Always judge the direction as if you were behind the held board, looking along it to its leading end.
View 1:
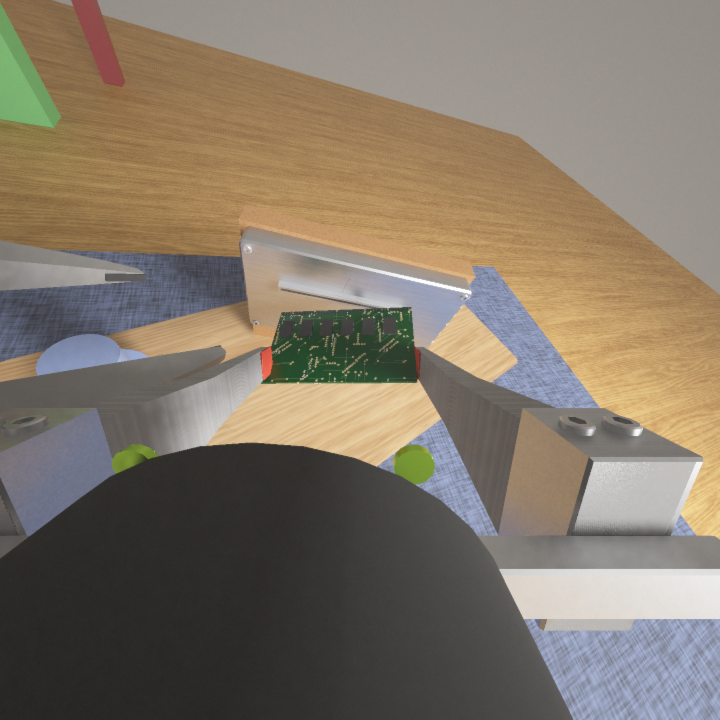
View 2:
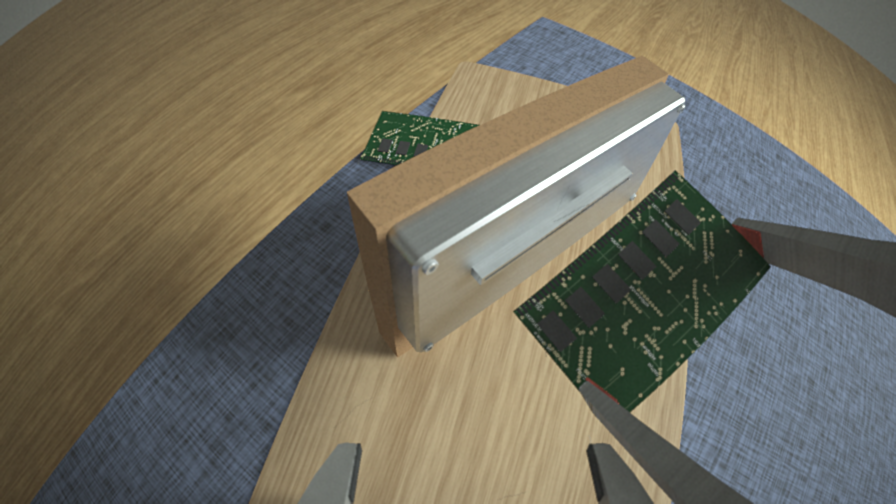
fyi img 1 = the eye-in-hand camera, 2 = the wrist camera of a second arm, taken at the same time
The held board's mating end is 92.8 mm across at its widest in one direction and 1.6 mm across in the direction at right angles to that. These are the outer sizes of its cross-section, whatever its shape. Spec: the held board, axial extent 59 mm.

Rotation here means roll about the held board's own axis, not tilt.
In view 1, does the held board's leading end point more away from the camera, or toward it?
Away
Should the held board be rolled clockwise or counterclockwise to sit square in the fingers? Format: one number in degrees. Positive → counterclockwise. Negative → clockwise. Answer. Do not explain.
-6.3
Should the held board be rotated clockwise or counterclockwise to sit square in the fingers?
Clockwise
